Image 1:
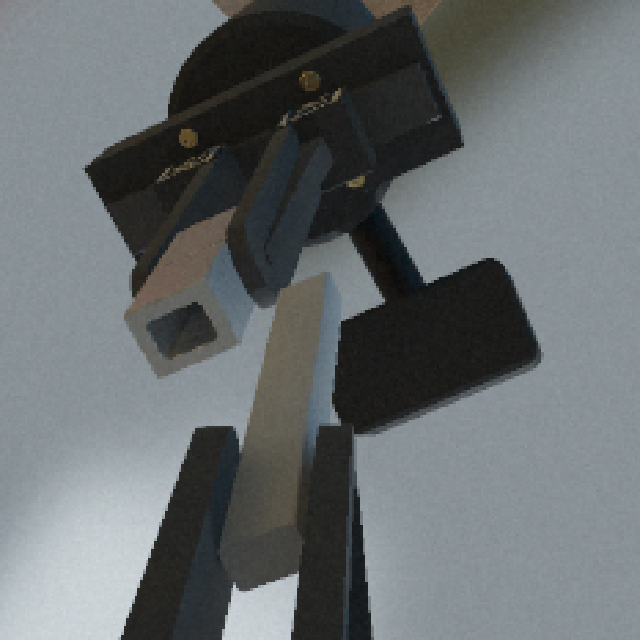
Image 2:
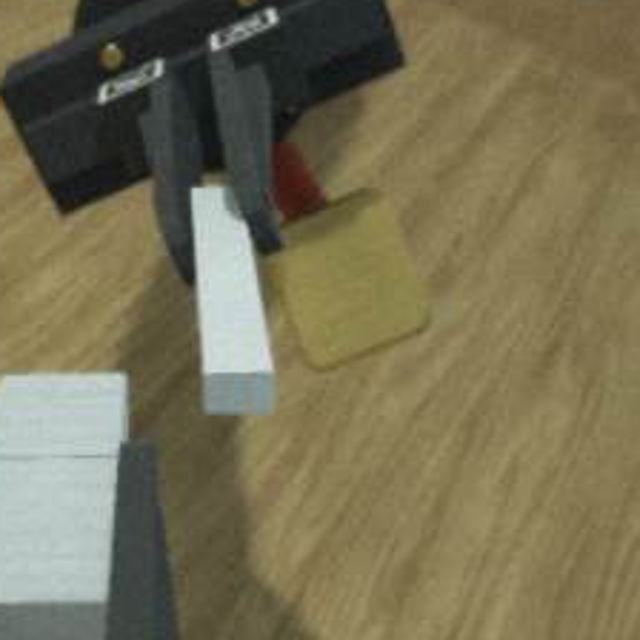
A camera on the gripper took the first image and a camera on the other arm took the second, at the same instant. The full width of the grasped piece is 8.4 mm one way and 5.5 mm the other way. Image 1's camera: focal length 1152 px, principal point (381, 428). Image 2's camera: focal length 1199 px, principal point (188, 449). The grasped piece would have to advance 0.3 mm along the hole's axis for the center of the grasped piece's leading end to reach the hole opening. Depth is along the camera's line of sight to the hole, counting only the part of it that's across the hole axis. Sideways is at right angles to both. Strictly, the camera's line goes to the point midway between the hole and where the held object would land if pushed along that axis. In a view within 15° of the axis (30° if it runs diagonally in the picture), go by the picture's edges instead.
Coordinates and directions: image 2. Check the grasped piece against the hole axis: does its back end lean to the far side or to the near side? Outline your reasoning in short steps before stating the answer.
Tip at (239, 393)
50 mm back along its center line: (221, 244)
If it were straight, that would be at (221, 257)
The difference has a component of 12.9 px to the near side
At about 6.16 px/mm, that's 12.9 / 6.16 = 2.1 mm
Its back end leans asin(2.1 / 50) = 2° that way, so its tip points to the far side
=> near side

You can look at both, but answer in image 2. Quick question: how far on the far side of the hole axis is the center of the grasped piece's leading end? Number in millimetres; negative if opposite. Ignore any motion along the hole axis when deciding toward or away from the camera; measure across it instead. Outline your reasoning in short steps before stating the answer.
Image 2: tip at (239, 393), hole at (66, 418)
Image 1: tip at (311, 296), hole at (181, 331)
Let g be the gap along the axis, d the offset away from image 2's camera, and s the offset to the right in image 2
s ≈ 20.6 mm
In image 2 it looks 6.4 mm out along the axis: 0.45 g - 0.88 d + 0.14 s = 6.4
In image 1 it looks 14.7 mm across the axis (right is positive): -0.83 d + 0.56 s = 14.7
Solving: g = 0.4 mm, d = -3.8 mm
=> -3.8

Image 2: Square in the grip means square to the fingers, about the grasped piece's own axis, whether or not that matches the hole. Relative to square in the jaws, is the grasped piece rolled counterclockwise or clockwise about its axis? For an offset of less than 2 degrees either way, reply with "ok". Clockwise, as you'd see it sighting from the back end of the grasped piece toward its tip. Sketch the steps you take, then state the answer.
Across its tip, its midline runs from (204, 394) to (274, 391)
Square in the fingers, that would run from (207, 405) to (272, 380)
So it's rolled about 22° counterclockwise
=> counterclockwise

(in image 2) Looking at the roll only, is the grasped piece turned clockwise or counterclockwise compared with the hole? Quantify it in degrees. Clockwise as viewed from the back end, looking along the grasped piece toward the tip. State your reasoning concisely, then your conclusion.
Across its tip, its midline runs from (204, 394) to (274, 391)
Matched to the hole, that would run from (204, 393) to (274, 392)
So it's rolled about 1° clockwise
=> clockwise, 1 degree

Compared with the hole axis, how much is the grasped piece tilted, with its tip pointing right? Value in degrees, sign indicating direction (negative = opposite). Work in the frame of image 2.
0

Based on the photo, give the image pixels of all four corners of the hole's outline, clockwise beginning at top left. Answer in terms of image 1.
(144, 324), (198, 300), (219, 338), (165, 361)

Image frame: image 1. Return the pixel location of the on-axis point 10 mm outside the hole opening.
(169, 355)

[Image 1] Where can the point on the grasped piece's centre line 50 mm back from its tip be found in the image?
(283, 456)

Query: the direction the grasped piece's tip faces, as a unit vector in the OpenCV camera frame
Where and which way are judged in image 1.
[0.01, -0.46, 0.89]

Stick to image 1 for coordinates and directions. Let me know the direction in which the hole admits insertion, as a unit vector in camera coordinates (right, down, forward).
[0.02, -0.43, 0.90]

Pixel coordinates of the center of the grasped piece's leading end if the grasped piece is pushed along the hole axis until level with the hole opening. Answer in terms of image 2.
(239, 394)

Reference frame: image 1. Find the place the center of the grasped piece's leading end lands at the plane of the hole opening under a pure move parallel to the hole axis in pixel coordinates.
(311, 295)

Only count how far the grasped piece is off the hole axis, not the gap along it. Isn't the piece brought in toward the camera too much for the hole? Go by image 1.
Yes
